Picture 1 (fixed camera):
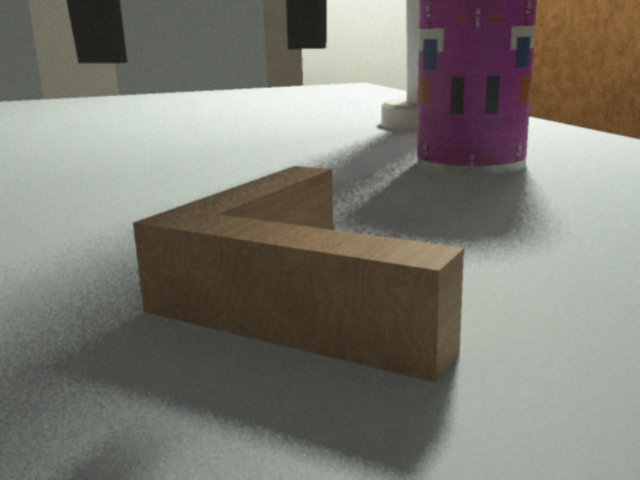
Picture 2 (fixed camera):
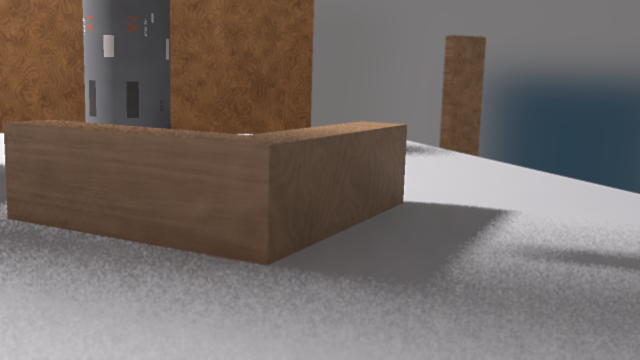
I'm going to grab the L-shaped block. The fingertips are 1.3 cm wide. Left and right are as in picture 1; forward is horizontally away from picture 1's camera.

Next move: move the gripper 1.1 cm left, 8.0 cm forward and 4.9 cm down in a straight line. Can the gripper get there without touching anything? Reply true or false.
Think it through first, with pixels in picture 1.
Path of the gripper's tip: (221, 54) to (231, 174)
Height above the table: 7.6 cm to 2.7 cm
Nothing is in the way.
Answer: true
